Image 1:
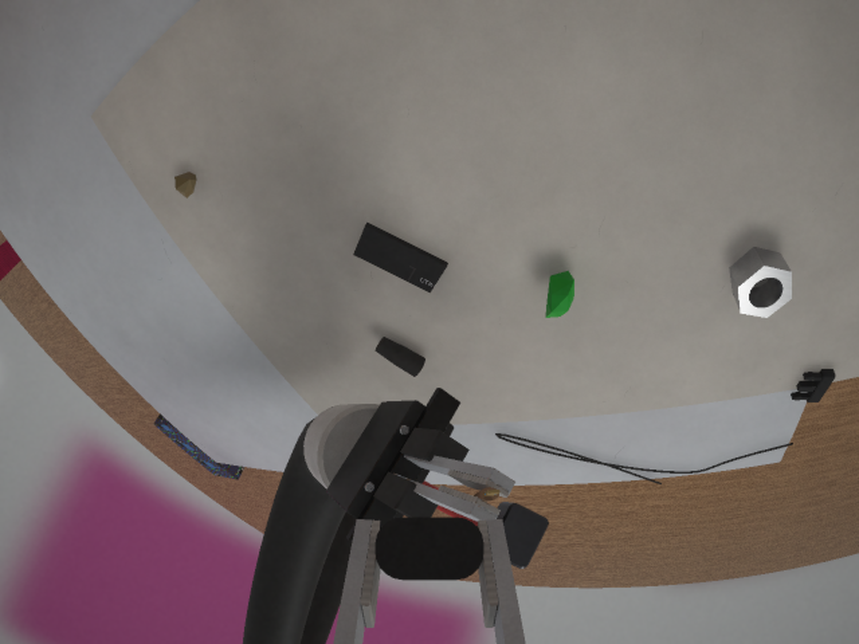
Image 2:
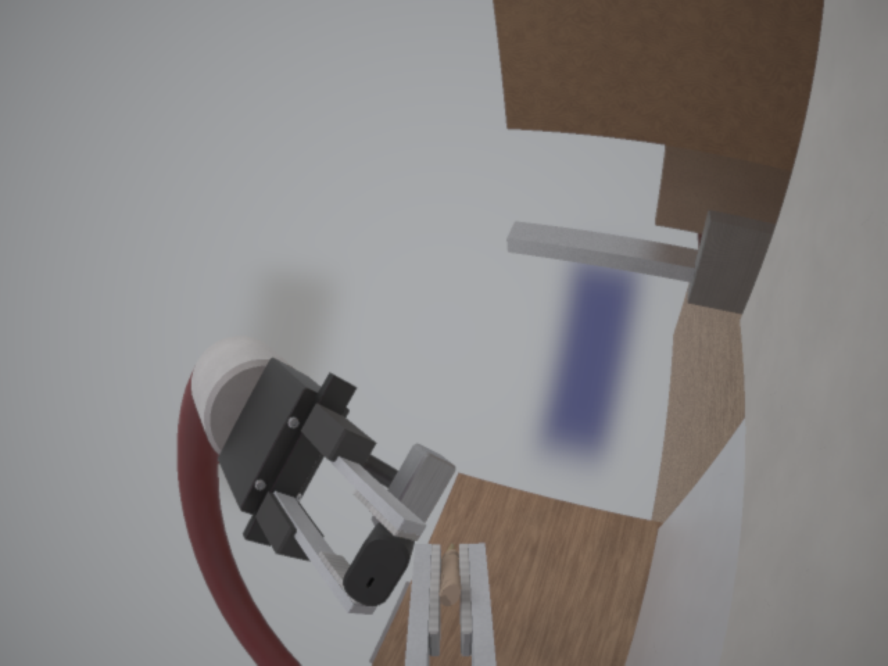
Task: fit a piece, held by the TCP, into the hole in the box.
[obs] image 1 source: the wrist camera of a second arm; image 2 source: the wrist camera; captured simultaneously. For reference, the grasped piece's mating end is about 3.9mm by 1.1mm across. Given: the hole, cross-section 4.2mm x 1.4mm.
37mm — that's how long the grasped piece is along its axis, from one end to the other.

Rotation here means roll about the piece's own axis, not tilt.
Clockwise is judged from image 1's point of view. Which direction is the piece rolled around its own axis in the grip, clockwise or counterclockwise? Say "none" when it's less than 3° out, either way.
Counterclockwise
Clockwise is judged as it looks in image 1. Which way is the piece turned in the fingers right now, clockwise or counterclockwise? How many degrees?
Counterclockwise, 29°
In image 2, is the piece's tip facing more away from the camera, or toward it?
Away
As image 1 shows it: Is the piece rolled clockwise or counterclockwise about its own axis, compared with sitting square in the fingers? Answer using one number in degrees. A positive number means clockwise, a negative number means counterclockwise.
-29
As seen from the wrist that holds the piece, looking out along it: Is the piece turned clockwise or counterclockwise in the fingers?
Clockwise
